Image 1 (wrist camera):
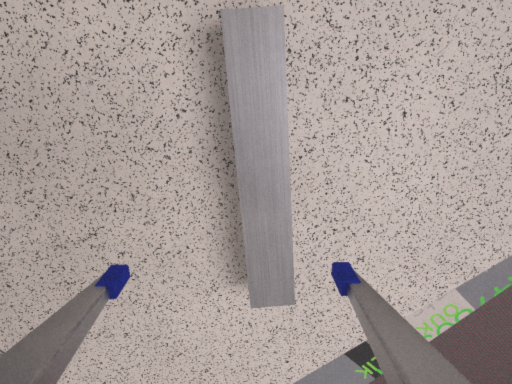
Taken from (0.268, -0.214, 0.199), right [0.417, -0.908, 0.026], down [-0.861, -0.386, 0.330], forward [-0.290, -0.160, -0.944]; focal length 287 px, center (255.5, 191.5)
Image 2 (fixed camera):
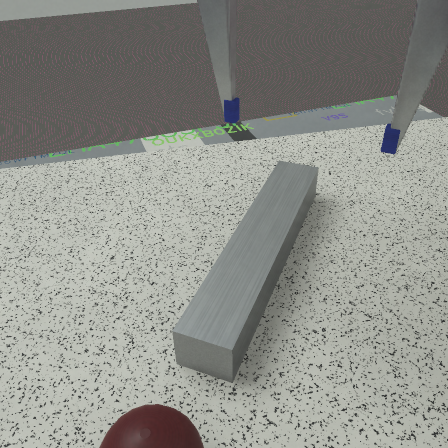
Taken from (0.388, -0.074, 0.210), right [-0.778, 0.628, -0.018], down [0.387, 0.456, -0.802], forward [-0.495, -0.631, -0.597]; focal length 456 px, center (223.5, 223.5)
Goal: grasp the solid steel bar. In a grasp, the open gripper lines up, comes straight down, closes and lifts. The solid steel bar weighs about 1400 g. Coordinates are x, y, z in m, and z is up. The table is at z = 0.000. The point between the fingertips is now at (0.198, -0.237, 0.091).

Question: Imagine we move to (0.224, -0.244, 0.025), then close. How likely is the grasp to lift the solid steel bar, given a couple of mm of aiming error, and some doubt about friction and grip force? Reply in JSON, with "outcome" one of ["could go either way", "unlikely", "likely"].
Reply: {"outcome": "could go either way"}
